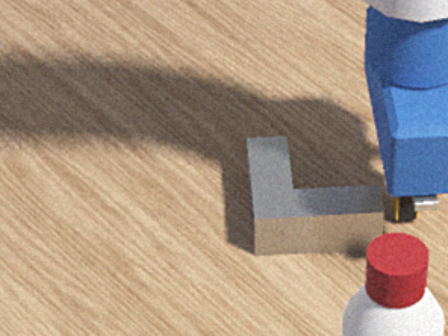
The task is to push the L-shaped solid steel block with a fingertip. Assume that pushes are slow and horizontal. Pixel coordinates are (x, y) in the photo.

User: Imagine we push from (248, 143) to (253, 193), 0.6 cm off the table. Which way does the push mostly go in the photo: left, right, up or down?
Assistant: down

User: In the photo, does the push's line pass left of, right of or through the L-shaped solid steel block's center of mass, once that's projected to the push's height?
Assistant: Left of it

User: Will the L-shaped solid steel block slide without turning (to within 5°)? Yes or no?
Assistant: No
